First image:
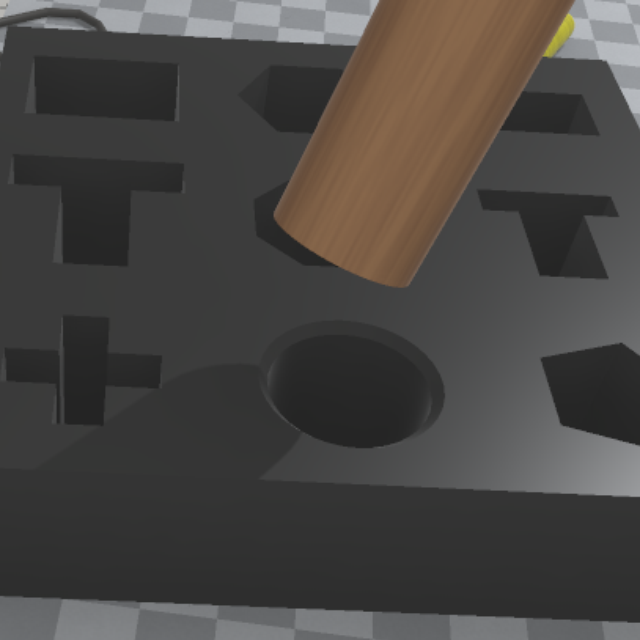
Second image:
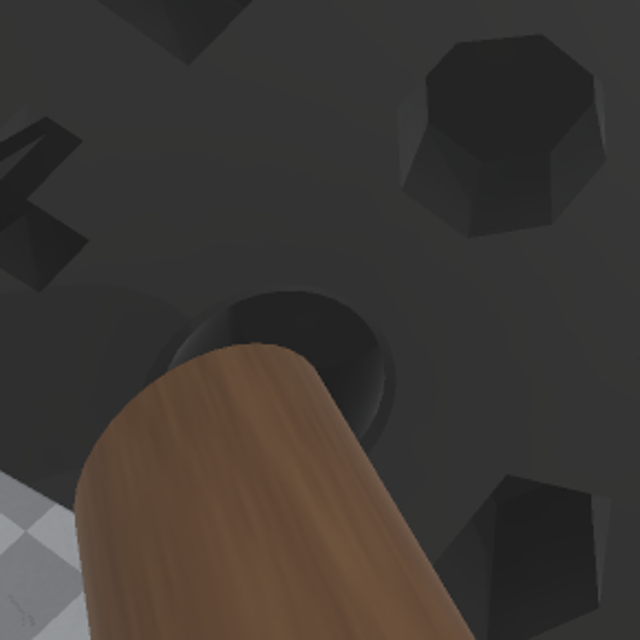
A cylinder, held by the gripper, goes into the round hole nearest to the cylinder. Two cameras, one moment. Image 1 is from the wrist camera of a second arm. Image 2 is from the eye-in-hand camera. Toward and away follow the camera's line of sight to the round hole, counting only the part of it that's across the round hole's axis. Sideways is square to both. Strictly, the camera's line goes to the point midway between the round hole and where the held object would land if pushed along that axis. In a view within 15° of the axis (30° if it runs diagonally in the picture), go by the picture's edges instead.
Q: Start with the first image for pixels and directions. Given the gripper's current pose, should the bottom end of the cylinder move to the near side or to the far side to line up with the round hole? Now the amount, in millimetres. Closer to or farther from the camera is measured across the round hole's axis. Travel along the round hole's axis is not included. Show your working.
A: The first image: leading end at (342, 247), round hole at (351, 380)
The second image: leading end at (210, 455), round hole at (271, 398)
Let g be the gap along the axis, d the offset away from the first image's camera, and s the offset to the right in the first image
s ≈ -6.5 mm
In the first image it looks 19.4 mm out along the axis: 0.76 g + 0.66 d + 0.01 s = 19.4
In the second image it looks 6.2 mm out along the axis: 0.54 g - 0.72 d + 0.44 s = 6.2
Solving: g = 22.1 mm, d = 4.0 mm
So: near side, 4.0 mm

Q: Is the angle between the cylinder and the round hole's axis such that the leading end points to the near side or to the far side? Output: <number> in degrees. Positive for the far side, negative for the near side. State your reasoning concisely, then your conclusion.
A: If it were straight, the cylinder would be seen about 55° from end-on
It's seen about 78° from end-on
Its rear end leans 78 - 55 = 23° to the far side, so its leading end points to the near side
So: -23

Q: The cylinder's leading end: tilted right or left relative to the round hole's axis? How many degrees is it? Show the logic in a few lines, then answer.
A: Leading end at (342, 247)
30 mm back along its center line: (446, 54)
If it were straight, that would be at (384, 58)
The difference has a component of 59.8 px right
At about 7.38 px/mm, that's 59.8 / 7.38 = 8.1 mm
Its rear end leans asin(8.1 / 30) = 16° that way, so its leading end points left
So: left, 16 deg

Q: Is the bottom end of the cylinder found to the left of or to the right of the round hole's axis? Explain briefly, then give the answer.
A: Leading end at (342, 247), round hole at (351, 380)
Gap along the axis ≈ 22.2 mm
Pushed straight in, it lands at (317, 357)
Its miss has a component of 38.5 px left
Scale that way ≈ 5.96 px/mm
Offset = 38.5 / 5.96 = 6.5 mm
So: left
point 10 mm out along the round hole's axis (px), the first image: (363, 334)
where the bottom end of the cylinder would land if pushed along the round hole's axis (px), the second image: (270, 343)
